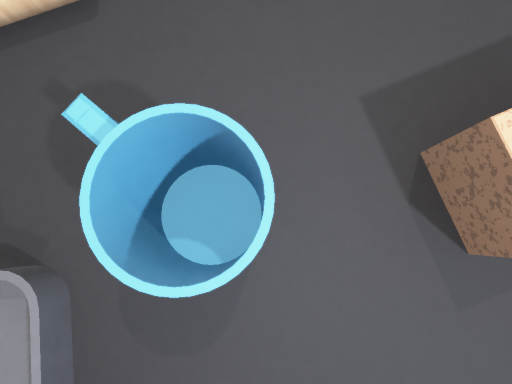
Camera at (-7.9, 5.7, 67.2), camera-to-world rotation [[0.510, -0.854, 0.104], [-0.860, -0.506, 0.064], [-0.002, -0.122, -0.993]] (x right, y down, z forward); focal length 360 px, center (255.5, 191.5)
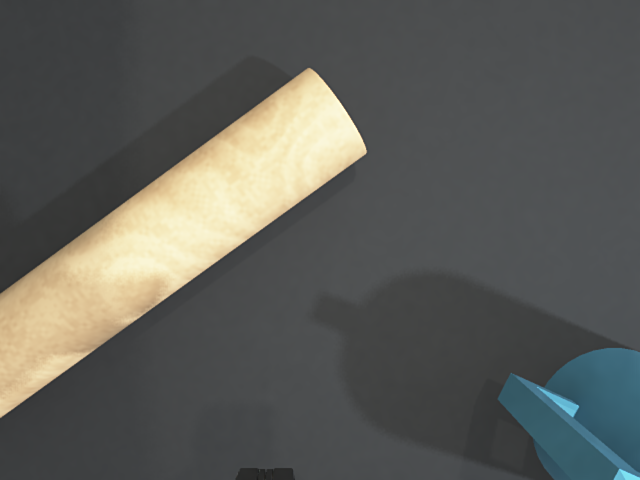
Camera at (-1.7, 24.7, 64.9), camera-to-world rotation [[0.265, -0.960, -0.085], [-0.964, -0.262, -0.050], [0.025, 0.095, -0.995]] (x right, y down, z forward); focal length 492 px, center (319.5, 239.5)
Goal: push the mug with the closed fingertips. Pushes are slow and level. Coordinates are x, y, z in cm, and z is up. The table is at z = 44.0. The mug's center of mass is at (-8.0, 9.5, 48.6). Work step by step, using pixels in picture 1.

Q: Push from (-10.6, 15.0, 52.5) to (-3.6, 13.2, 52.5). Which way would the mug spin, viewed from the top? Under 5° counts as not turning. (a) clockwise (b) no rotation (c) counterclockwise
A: Center of mass: (191, 201)
Path: (30, 177) to (157, 60)
Looking along the push, its line passes 4.7 cm left of the center of mass.
Pushing on the left turns it clockwise.
Answer: a
